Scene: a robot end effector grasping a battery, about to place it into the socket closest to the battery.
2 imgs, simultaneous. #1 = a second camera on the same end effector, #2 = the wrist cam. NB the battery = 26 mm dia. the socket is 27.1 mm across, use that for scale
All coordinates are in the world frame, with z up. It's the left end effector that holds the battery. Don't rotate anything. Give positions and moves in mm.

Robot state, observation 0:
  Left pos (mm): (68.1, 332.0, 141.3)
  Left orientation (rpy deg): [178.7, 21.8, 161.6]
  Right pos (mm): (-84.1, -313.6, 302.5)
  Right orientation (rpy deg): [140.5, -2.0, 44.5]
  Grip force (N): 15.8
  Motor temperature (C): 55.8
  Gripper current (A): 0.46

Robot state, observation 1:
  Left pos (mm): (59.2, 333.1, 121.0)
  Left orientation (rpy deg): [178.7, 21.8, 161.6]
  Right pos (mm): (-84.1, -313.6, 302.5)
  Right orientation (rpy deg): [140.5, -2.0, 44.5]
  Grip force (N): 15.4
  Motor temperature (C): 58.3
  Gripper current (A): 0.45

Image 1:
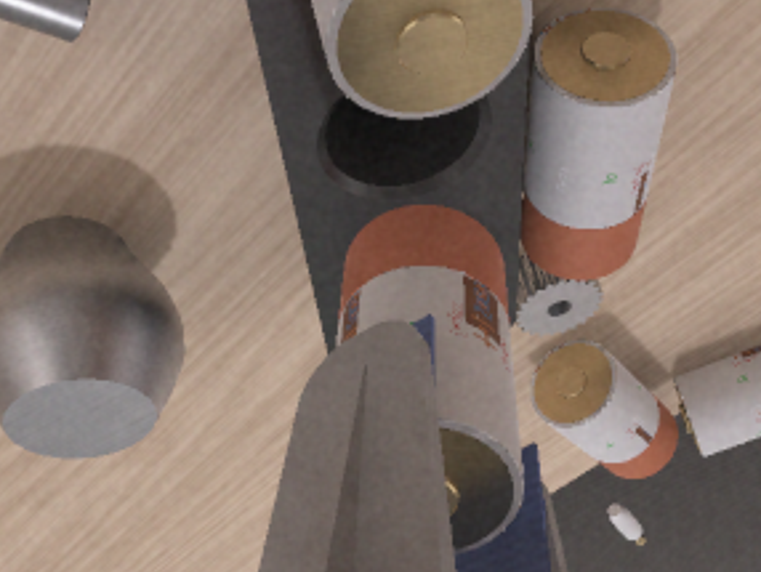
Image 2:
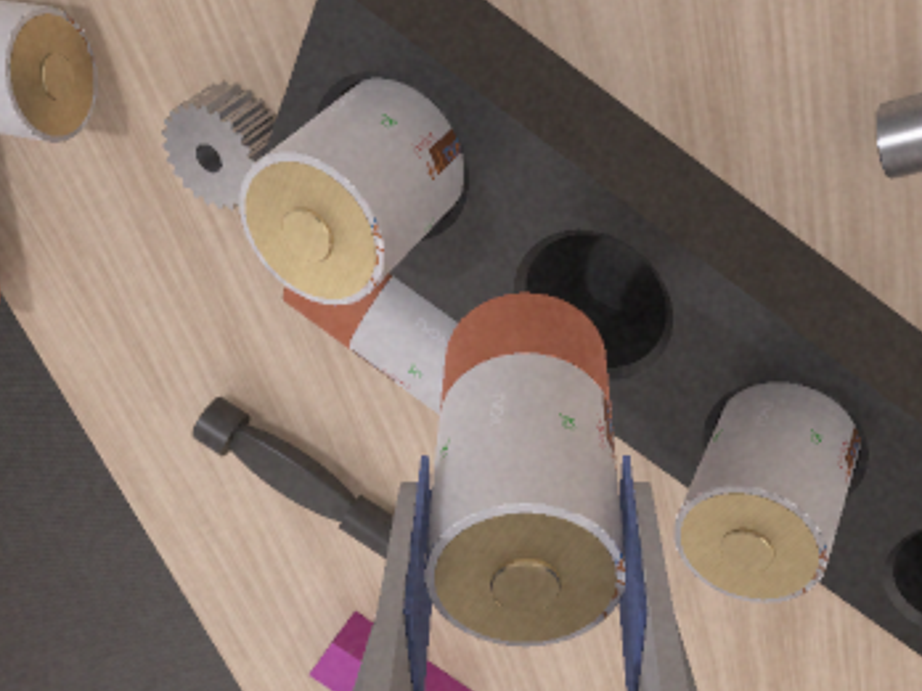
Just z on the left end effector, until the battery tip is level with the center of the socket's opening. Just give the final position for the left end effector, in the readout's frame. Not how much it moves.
(59.2, 333.1, 95.0)
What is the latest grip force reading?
15.4 N
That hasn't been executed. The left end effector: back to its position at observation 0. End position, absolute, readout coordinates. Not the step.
(68.1, 332.0, 141.3)
